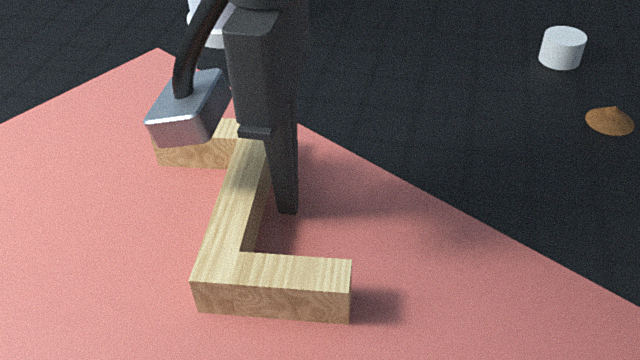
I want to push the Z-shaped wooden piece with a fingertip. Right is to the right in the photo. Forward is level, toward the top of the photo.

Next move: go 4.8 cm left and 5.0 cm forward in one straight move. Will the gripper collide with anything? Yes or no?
Yes
